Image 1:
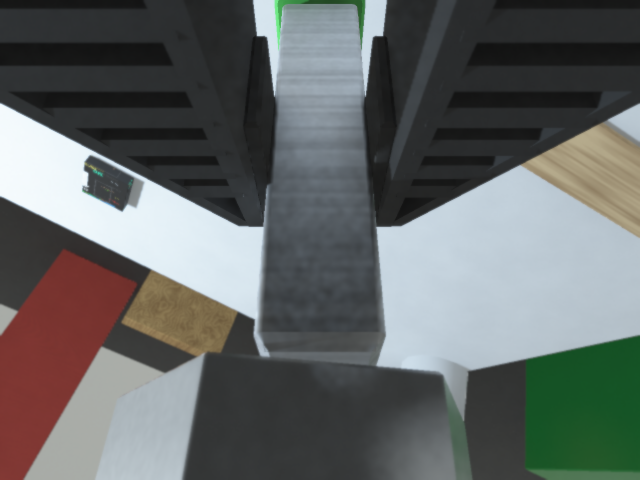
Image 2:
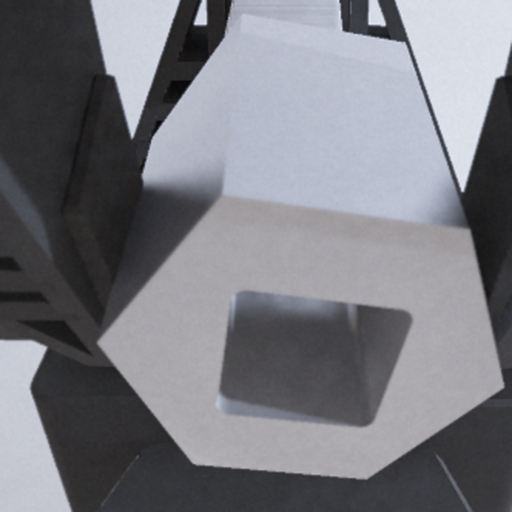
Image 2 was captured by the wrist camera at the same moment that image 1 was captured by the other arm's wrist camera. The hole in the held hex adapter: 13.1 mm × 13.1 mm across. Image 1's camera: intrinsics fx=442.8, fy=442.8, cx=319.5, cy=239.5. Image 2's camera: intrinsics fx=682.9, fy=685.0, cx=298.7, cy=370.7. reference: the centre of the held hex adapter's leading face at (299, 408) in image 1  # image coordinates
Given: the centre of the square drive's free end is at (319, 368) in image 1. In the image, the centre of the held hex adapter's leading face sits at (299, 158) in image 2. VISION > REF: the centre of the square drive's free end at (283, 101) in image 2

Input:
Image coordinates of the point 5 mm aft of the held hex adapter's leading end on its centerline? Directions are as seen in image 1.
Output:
(296, 469)

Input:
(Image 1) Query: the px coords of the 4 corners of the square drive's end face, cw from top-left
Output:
(264, 350), (375, 350), (366, 383), (273, 383)

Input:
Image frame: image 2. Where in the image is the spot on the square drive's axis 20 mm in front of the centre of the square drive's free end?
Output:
(278, 201)

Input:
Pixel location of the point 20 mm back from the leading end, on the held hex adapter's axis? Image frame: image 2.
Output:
(304, 272)

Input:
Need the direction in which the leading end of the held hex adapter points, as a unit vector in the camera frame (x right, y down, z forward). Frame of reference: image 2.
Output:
[-0.02, -0.71, 0.70]

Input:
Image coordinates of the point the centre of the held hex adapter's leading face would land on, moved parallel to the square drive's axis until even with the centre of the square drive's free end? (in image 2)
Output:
(300, 137)

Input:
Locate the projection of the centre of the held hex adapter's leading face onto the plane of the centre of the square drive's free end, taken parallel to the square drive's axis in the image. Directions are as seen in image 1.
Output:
(301, 355)

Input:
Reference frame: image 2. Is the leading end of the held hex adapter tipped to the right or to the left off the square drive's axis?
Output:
left

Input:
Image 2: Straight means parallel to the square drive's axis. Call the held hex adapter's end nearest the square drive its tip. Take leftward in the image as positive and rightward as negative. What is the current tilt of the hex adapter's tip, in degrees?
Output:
2°

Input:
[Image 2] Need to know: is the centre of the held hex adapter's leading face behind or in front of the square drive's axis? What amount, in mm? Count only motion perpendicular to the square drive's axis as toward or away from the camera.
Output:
4.1 mm behind

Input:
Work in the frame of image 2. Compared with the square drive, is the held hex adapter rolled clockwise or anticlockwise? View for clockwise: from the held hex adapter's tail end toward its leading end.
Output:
clockwise

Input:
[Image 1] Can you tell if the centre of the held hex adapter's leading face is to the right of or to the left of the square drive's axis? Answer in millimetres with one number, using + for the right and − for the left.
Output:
-1.9

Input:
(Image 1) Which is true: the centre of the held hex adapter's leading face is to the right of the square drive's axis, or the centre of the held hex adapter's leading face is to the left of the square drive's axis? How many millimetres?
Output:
1.9 mm left
